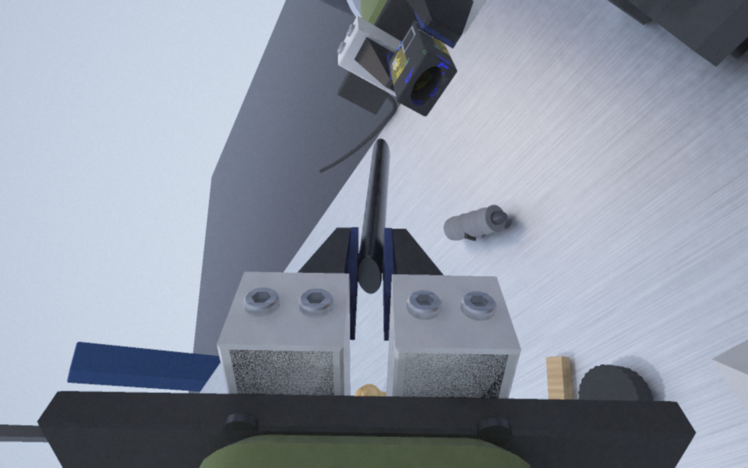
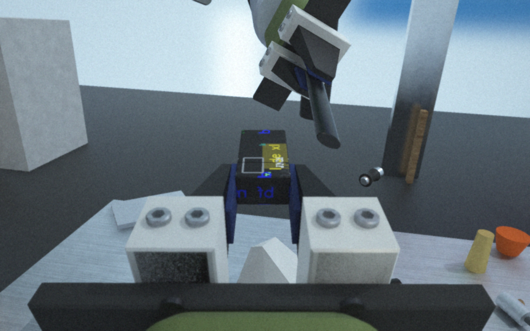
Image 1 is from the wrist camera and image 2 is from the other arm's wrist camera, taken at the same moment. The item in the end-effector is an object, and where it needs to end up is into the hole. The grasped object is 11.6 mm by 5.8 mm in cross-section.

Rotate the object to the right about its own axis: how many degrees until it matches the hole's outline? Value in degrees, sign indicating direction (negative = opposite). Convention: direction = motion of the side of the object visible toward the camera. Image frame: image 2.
-34

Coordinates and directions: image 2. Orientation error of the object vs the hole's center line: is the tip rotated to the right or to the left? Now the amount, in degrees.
2° left

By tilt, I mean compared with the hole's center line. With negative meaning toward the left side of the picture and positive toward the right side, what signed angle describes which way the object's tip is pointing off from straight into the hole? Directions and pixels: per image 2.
-2°

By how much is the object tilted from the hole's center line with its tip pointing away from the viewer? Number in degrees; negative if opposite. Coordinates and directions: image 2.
6

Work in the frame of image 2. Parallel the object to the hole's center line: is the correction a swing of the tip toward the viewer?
yes

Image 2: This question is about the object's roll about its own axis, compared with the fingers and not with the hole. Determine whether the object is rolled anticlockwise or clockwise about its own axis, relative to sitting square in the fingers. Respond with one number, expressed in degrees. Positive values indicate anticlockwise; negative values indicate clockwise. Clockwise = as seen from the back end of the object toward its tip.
4

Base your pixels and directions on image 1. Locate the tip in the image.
(381, 154)

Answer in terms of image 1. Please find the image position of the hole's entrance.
(426, 86)

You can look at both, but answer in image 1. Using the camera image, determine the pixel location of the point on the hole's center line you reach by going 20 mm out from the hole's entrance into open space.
(436, 115)

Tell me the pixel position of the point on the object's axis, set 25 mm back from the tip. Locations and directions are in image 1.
(377, 194)

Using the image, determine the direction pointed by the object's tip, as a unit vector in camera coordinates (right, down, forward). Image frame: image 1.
[0.06, -0.59, 0.80]

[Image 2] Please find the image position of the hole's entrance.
(263, 142)

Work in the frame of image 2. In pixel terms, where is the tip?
(328, 141)

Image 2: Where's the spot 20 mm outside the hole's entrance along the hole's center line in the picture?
(263, 120)

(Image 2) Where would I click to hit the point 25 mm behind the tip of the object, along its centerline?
(321, 110)

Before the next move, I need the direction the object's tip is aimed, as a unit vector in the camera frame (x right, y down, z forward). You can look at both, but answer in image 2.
[-0.01, 0.63, -0.78]

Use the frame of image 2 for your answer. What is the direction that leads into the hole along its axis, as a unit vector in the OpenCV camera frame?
[0.00, 0.53, -0.85]

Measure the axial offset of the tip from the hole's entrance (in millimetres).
1

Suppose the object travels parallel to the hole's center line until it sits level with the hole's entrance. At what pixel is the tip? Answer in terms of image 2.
(329, 142)

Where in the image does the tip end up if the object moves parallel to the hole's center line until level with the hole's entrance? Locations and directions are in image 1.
(381, 153)

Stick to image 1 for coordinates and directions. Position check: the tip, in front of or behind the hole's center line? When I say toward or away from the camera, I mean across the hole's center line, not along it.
behind

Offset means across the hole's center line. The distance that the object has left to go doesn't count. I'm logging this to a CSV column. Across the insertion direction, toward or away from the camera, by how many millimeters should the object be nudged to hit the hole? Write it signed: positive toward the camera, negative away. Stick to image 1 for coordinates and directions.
19
